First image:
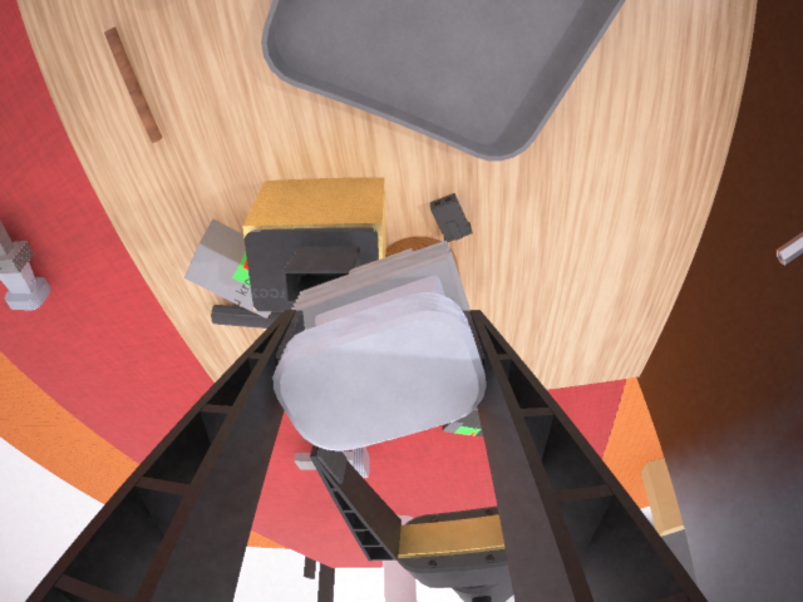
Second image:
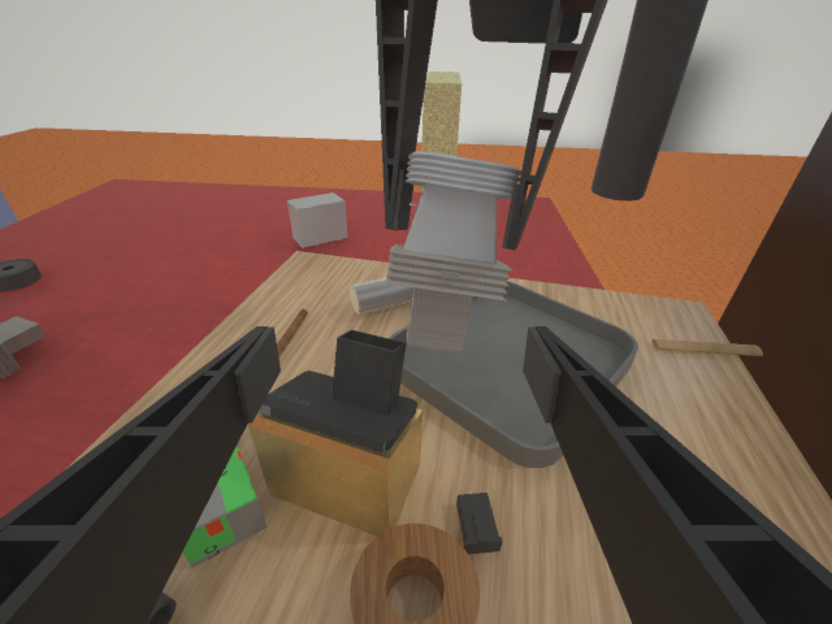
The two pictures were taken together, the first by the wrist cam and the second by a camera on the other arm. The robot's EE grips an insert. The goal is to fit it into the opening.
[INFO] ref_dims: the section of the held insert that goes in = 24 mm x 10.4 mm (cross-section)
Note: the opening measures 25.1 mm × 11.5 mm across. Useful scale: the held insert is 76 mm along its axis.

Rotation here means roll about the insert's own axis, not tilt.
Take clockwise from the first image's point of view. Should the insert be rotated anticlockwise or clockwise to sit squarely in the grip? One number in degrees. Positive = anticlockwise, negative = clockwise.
-20
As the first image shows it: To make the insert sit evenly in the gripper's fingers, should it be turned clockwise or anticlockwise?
Clockwise
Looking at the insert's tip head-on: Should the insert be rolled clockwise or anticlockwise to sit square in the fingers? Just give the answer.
Anticlockwise
